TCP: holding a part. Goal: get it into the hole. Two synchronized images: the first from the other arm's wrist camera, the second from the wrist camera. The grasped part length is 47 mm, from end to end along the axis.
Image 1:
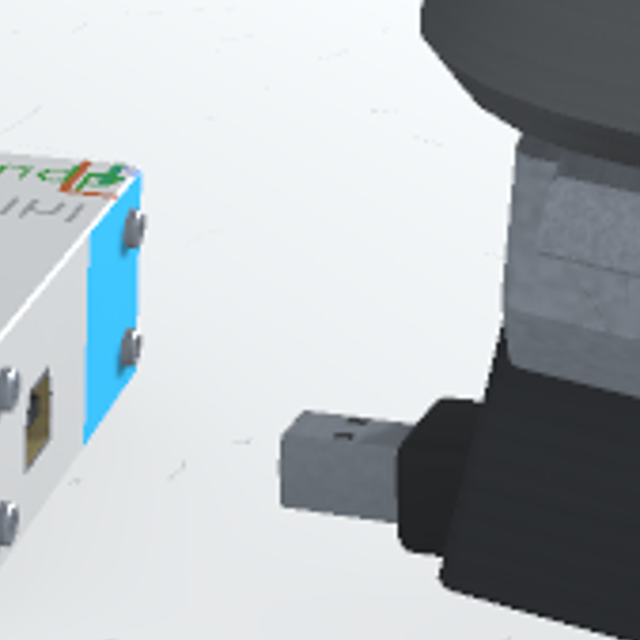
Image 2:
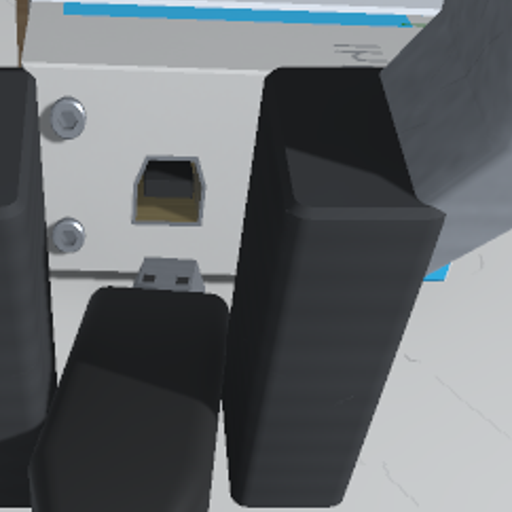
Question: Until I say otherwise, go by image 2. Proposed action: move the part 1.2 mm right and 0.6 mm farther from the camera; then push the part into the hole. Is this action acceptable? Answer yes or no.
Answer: No. Tilt the part's tail end 8° right and 6° farther from the camera, pivoting on its tip. Then make that move, and slide it straight in.
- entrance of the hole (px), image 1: (38, 417)
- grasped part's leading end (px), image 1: (293, 455)
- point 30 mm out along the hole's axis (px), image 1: (347, 461)
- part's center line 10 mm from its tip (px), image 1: (398, 469)
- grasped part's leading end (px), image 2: (169, 290)
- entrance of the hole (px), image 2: (169, 191)
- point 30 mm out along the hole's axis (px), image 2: (182, 316)
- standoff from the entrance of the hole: 25.2 mm
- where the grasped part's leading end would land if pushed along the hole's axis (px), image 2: (159, 188)
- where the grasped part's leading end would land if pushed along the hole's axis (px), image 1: (34, 418)
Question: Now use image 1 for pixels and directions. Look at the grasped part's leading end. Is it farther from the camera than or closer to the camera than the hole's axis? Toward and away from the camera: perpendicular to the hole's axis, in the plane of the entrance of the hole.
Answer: closer
